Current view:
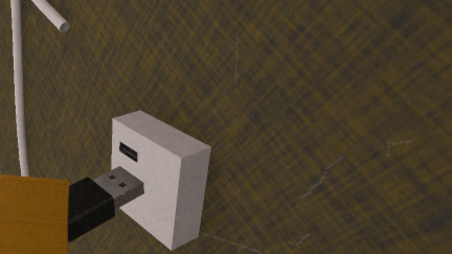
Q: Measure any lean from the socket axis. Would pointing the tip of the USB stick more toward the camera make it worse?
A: Yes

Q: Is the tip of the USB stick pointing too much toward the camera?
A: Yes

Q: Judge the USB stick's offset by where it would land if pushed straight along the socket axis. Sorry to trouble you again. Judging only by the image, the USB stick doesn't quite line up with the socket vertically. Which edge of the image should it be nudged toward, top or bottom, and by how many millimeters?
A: Top, 9.8 mm

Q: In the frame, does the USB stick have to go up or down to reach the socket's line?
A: It has to go up in the frame.

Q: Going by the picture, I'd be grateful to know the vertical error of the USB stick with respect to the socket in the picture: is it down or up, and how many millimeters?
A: Down, 9.8 mm

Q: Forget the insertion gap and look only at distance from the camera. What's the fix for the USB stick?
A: Move it away from the camera.

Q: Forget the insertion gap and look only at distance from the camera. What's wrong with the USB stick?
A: Too close to the camera.

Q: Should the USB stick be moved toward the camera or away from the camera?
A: away from the camera

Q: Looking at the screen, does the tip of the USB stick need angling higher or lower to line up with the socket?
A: Lower
